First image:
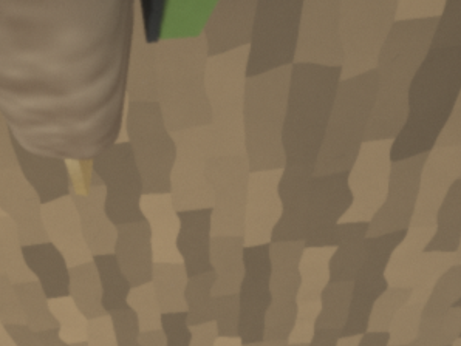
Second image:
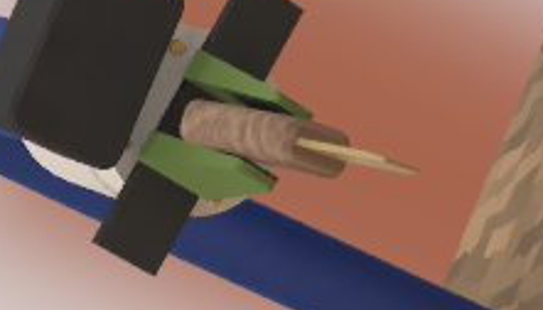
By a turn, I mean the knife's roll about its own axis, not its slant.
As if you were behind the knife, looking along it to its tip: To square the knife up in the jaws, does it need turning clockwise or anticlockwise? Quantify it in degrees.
anticlockwise, 13°
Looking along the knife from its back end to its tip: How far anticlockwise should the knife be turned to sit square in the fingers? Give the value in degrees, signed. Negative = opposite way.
13
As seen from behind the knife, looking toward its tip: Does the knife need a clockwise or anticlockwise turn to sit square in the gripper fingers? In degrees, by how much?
anticlockwise, 13°
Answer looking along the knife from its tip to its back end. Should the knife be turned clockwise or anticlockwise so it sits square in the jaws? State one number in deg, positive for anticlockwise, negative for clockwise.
-13
